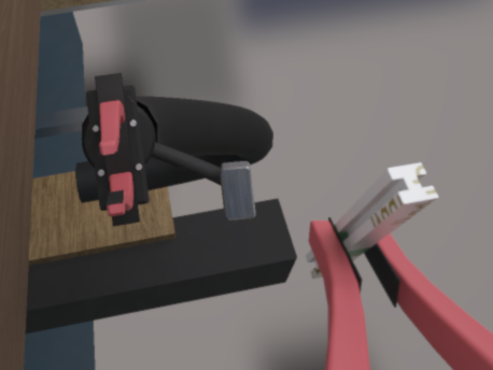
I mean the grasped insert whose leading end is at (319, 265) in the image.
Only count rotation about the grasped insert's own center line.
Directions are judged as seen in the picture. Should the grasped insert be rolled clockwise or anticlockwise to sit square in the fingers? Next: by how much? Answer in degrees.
Clockwise, 11 degrees
